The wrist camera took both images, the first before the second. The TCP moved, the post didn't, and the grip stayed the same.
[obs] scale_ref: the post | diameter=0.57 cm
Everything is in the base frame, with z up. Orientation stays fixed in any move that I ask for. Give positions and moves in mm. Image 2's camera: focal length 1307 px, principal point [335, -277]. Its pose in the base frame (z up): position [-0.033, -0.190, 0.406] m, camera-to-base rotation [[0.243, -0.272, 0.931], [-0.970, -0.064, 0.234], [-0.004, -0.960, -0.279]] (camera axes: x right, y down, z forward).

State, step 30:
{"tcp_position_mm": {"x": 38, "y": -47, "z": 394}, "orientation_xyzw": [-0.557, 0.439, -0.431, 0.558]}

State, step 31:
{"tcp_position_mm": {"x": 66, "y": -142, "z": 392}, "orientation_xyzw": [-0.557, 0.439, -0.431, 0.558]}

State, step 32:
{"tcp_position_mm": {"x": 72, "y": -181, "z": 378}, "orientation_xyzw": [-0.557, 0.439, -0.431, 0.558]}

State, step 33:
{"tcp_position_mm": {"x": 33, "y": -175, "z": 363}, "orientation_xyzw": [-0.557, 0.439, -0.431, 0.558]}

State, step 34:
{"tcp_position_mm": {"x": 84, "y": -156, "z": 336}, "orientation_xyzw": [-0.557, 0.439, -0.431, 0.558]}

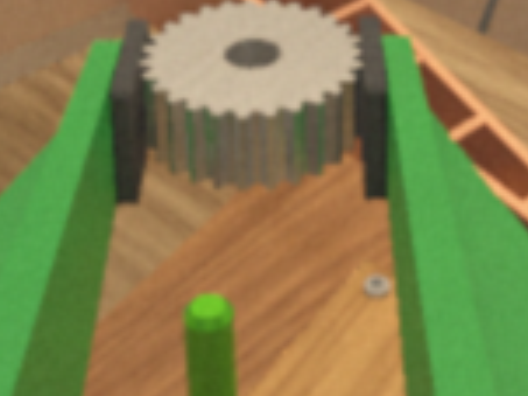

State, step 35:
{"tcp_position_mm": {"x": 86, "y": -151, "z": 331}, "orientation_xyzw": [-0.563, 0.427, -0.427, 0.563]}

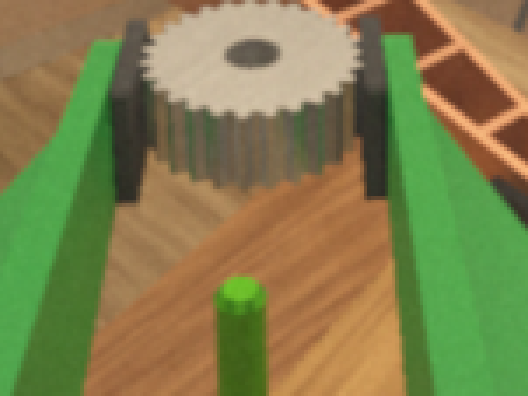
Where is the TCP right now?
{"x": 86, "y": -151, "z": 331}
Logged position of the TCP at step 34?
{"x": 84, "y": -156, "z": 336}
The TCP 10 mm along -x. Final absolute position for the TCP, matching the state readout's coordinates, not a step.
{"x": 76, "y": -151, "z": 331}
